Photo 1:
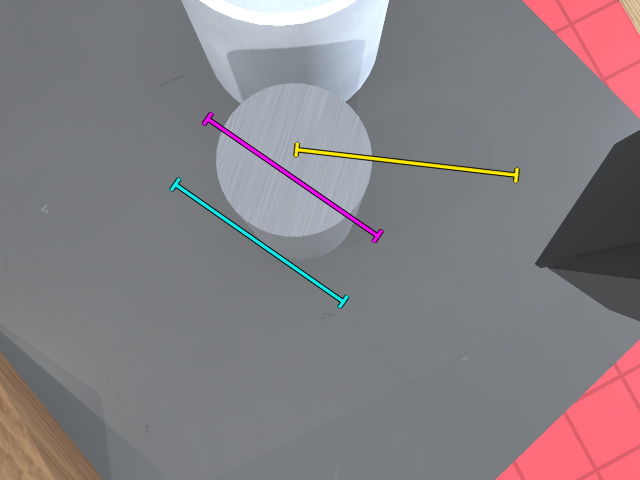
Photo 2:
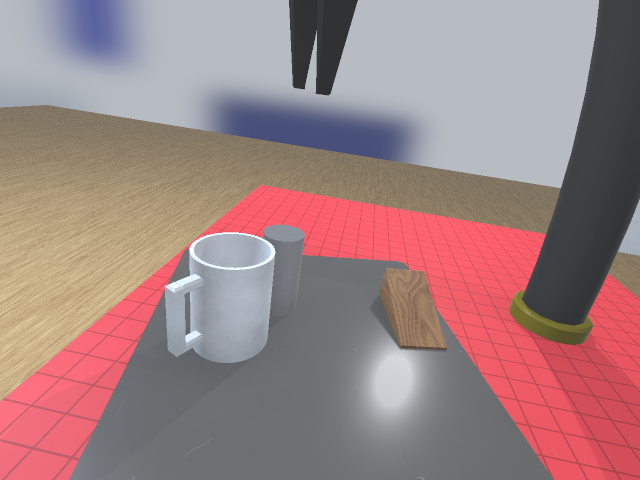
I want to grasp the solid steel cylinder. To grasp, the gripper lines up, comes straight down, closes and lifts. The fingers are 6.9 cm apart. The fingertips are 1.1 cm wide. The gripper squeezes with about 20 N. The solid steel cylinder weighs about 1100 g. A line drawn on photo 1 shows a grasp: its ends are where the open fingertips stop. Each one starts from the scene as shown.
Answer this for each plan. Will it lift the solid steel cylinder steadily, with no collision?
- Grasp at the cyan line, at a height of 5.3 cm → No
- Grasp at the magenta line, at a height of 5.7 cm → Yes
